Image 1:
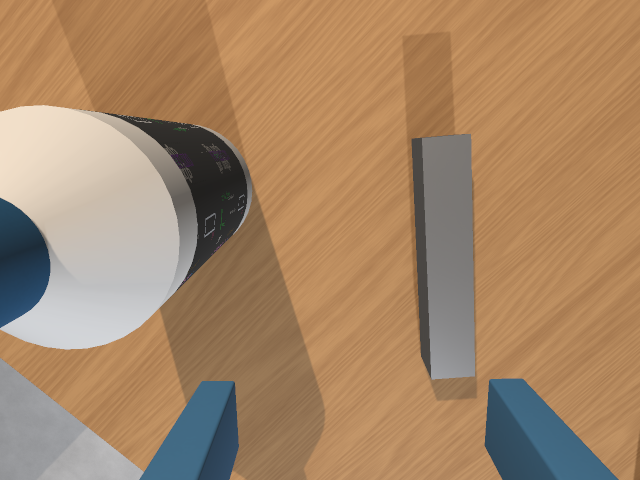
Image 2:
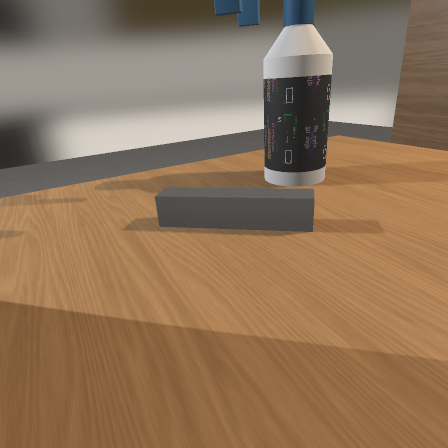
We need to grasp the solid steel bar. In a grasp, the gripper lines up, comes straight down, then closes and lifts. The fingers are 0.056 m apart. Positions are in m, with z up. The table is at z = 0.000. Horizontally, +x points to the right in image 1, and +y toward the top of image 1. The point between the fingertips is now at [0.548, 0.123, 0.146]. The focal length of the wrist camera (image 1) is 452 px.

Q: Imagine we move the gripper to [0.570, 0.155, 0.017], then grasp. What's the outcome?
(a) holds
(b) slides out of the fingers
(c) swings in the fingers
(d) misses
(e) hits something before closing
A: e
